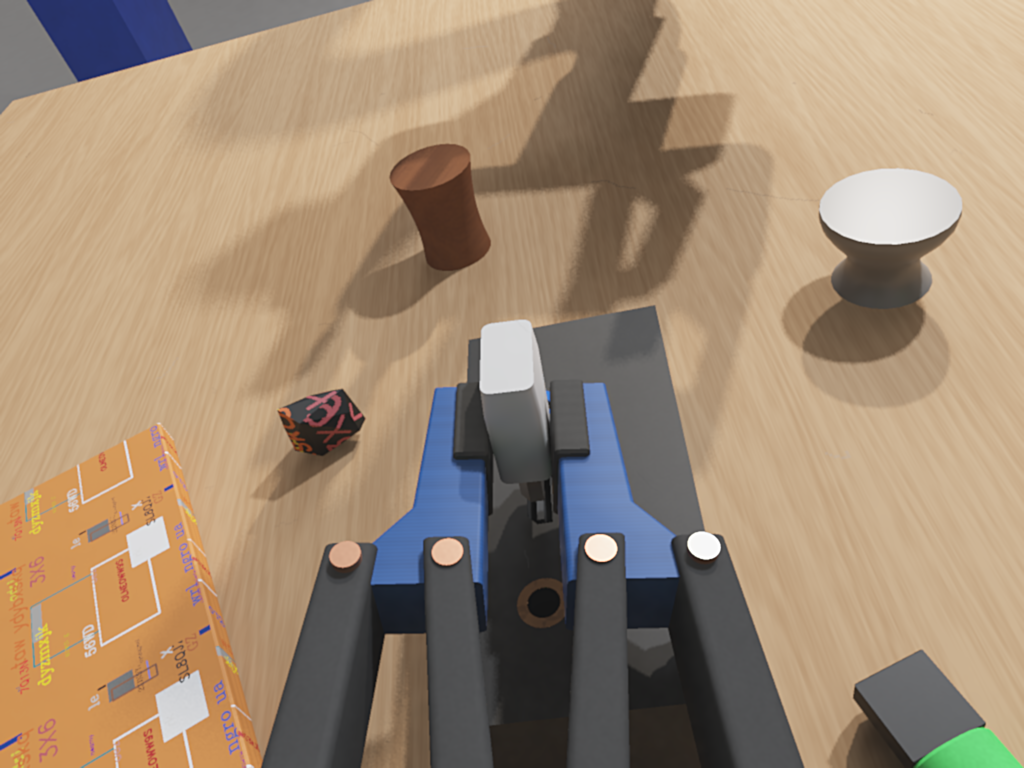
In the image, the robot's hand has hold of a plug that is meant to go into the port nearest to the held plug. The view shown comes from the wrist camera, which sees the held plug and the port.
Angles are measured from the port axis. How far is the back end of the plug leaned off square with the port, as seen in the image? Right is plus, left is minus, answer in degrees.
4°
